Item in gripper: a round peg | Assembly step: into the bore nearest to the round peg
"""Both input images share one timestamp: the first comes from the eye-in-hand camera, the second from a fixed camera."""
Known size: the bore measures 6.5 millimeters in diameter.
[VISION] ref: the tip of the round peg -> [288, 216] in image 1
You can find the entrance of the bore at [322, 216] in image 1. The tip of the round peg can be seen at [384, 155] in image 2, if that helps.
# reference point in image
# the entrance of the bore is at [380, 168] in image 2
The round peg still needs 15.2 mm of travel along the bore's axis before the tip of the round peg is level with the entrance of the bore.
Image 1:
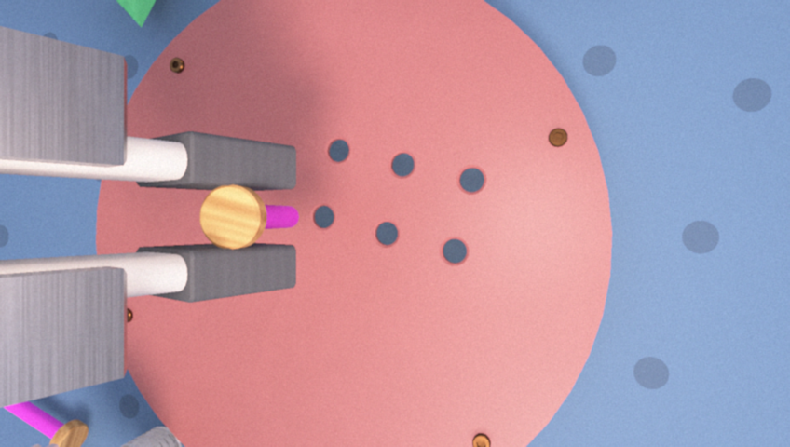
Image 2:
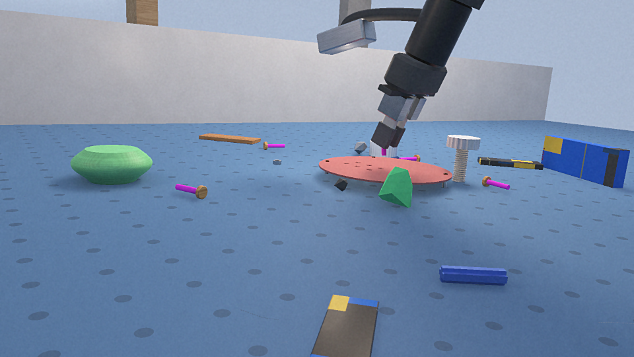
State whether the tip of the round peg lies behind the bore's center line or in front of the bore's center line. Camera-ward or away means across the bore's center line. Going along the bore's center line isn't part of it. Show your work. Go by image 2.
Image 2: tip at [384, 155], bore at [380, 168]
Image 1: tip at [288, 216], bore at [322, 216]
Let g be the gap along the axis, d the offset away from image 2's camera, and s the offset to the right in image 2
s ≈ 2.3 mm
In image 2 it looks 14.8 mm out along the axis: 0.98 g + 0.18 d = 14.8
In image 1 it looks 0.2 mm across the axis (down is positive): 0.87 d + 0.5 s = 0.2
Solving: g = 15.3 mm, d = -1.1 mm
Answer: In front

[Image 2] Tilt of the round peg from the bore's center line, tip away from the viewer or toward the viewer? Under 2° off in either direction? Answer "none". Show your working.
If it were straight, the round peg would be seen about 81° from end-on
It's seen about 85° from end-on
Its rear end leans 85 - 81 = 4° away from the viewer, so its tip points toward the viewer
Answer: Toward
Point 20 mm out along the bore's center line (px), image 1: [288, 216]
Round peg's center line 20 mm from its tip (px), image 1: [255, 216]
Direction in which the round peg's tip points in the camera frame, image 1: [0.14, 0.00, 0.99]
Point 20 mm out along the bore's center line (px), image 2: [382, 151]
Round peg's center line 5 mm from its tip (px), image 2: [383, 151]
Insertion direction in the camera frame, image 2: [-0.06, 0.98, 0.21]
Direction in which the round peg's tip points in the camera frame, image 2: [0.04, 0.99, 0.13]
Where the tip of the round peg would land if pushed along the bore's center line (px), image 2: [382, 168]
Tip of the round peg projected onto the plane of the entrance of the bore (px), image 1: [313, 217]

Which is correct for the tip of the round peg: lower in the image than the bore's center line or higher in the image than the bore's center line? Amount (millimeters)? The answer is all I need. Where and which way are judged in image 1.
0.2 mm lower
